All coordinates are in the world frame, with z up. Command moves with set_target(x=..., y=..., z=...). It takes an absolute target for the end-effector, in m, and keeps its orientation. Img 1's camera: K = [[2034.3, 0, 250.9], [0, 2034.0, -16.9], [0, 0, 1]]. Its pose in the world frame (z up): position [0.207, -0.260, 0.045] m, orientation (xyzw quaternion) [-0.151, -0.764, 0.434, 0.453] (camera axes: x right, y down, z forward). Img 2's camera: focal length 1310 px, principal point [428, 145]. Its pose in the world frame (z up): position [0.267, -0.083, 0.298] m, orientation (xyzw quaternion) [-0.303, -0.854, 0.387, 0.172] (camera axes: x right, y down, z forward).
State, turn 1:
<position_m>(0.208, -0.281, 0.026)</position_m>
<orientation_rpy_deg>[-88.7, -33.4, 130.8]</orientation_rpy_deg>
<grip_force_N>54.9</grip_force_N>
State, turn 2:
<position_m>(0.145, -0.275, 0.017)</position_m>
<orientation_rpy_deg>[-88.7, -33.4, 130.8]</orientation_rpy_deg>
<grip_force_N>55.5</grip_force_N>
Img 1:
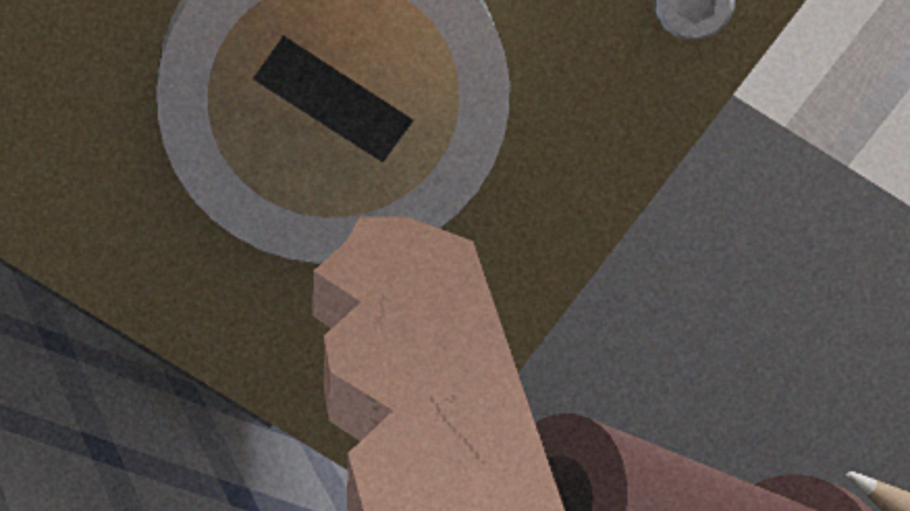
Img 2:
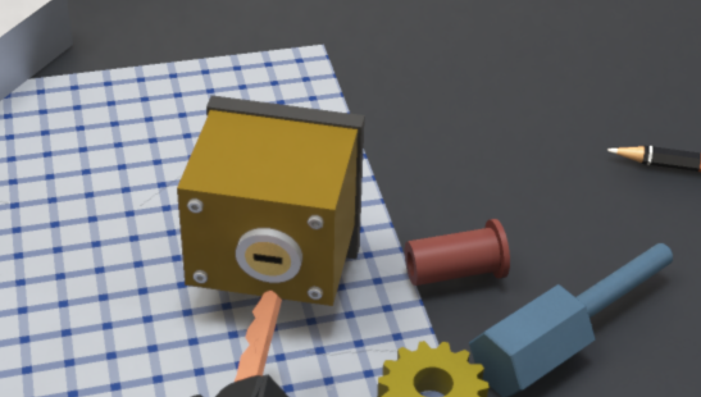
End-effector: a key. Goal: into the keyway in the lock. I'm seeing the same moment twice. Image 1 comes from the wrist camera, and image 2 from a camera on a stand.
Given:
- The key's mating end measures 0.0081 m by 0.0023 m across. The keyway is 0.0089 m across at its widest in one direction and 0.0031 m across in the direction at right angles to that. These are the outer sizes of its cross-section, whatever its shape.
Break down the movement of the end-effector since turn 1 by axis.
(-0.063, 0.006, -0.009)
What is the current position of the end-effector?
(0.145, -0.275, 0.017)
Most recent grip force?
55.5 N
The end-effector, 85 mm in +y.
set_target(x=0.145, y=-0.190, z=0.017)
